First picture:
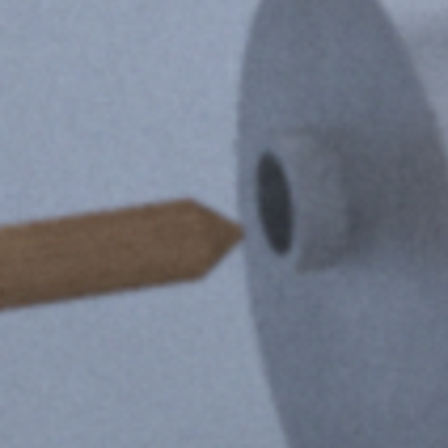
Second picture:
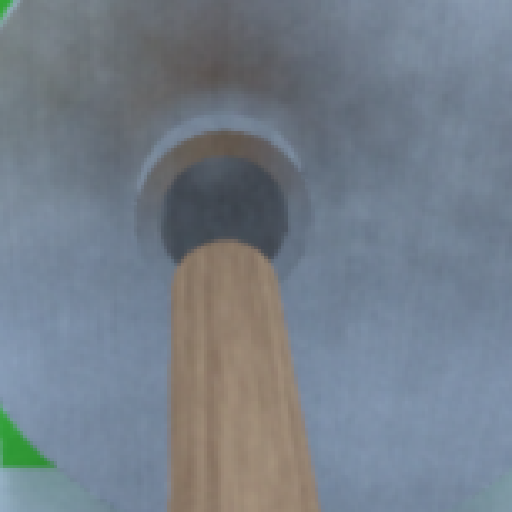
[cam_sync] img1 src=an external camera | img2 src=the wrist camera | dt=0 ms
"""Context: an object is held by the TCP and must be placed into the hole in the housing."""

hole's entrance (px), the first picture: x=274, y=203
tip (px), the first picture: x=241, y=231
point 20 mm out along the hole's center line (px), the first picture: x=162, y=220
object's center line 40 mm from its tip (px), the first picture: x=14, y=266
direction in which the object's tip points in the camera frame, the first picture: [0.95, -0.11, 0.29]
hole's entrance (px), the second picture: x=223, y=222
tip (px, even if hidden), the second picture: x=222, y=267
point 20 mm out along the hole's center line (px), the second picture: x=229, y=279
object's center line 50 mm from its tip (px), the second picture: x=239, y=464
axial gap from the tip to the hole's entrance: 6.1 mm
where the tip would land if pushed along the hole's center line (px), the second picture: x=221, y=251
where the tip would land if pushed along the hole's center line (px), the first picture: x=274, y=226
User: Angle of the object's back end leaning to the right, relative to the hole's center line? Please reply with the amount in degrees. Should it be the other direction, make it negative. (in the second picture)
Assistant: 0
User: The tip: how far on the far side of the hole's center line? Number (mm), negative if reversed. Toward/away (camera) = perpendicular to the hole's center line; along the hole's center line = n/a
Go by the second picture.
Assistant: 4.1
